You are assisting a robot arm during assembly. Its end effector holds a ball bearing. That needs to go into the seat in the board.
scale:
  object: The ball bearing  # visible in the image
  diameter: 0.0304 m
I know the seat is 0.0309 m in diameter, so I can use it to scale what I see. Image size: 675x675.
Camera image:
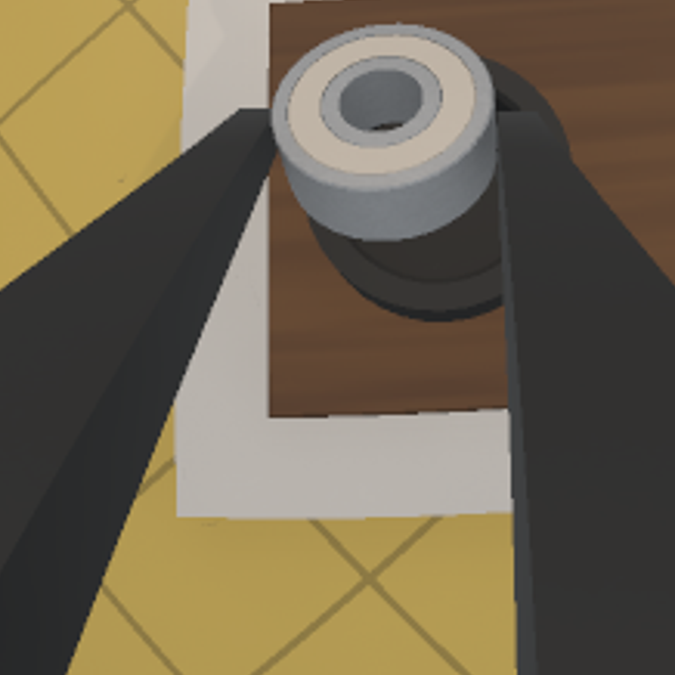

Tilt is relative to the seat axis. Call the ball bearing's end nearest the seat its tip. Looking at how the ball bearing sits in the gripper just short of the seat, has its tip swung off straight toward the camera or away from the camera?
Its tip has swung 21° toward the camera.
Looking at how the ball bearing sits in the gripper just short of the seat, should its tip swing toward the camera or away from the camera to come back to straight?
Its tip should swing 21° away from the camera.
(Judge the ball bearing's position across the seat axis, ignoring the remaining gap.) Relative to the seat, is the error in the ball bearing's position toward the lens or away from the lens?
Away from the lens
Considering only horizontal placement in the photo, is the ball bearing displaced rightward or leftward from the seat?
It's displaced leftward.
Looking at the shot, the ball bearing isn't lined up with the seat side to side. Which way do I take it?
Right
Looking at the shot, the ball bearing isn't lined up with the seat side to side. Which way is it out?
Left
